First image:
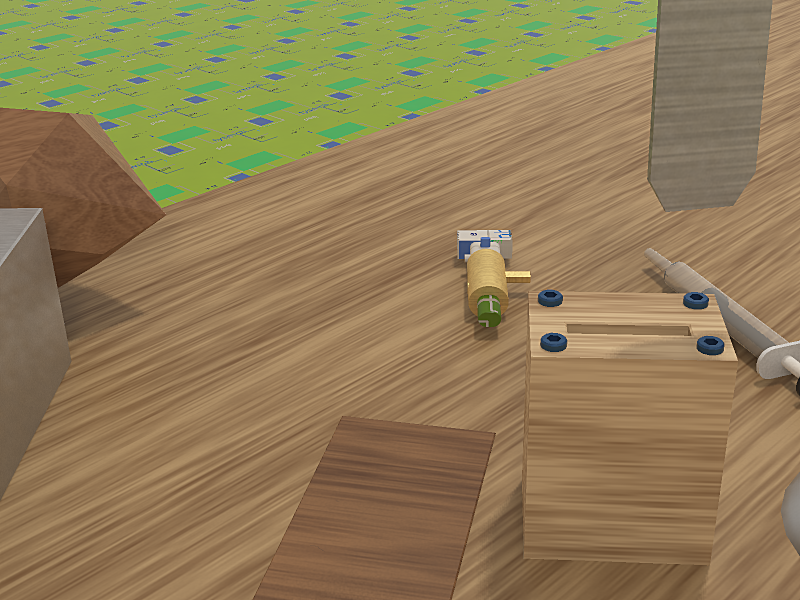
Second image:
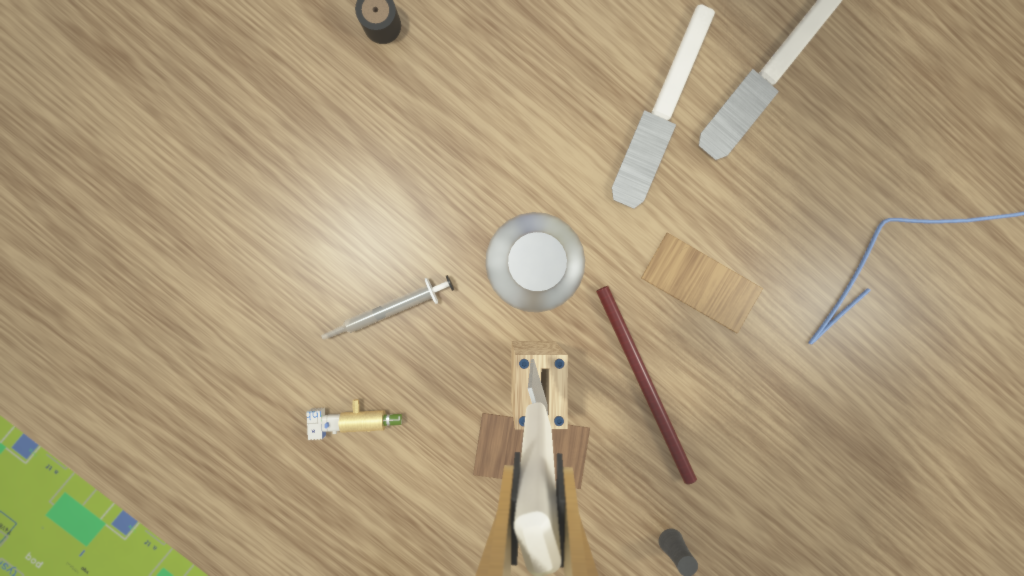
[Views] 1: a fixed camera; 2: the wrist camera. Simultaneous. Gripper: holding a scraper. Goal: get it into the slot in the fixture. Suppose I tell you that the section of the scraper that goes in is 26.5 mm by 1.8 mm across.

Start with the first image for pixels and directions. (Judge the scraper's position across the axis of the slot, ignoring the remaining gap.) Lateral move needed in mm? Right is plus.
-13.8 mm
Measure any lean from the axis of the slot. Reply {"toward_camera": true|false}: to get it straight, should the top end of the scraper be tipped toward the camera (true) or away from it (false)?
{"toward_camera": true}
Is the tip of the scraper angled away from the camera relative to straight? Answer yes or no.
no
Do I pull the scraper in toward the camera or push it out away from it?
Pull it in toward the camera, 9.3 mm.
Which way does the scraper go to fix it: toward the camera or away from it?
Toward the camera, 9.3 mm.
